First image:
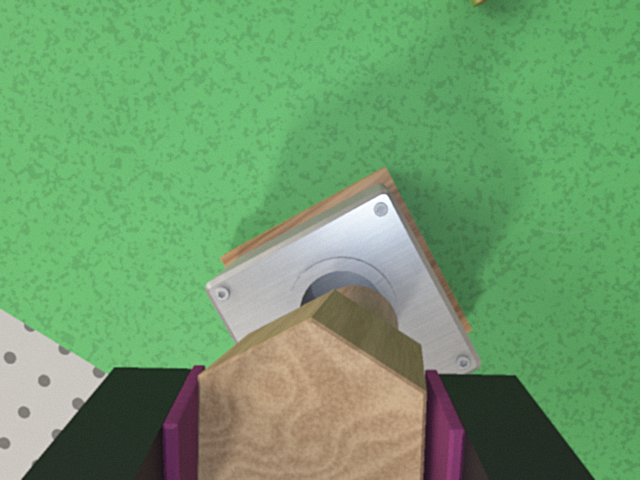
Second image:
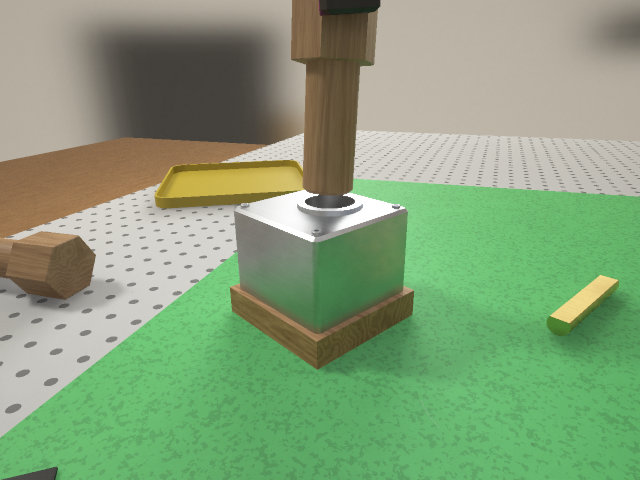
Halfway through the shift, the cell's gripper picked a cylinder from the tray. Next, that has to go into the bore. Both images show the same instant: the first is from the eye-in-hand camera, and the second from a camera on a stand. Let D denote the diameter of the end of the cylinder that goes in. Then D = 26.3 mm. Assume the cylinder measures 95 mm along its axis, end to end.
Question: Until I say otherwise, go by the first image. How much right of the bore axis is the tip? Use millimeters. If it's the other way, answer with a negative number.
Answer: 5
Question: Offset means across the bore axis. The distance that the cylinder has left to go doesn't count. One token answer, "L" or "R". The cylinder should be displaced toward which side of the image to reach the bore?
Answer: L
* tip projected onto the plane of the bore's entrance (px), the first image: (356, 320)
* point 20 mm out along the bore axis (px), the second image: (329, 164)
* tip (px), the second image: (327, 191)
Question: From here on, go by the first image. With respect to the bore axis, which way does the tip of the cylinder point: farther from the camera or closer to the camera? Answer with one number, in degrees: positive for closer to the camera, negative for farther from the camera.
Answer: -4
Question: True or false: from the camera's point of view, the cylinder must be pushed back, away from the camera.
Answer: False
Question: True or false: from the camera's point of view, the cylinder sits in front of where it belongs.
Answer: False
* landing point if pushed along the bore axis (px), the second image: (327, 203)
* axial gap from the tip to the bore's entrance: 7 mm
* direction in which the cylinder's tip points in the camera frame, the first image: [0.14, -0.06, 0.99]
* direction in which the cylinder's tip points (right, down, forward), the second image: [-0.04, 0.96, 0.28]
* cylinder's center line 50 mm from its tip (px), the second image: (332, 91)
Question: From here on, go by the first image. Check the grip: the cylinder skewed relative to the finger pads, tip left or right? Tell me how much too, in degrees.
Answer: right, 8°
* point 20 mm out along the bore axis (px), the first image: (340, 330)
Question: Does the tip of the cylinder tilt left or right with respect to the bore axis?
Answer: right
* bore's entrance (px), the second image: (330, 201)
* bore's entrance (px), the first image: (342, 312)
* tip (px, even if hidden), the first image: (356, 326)
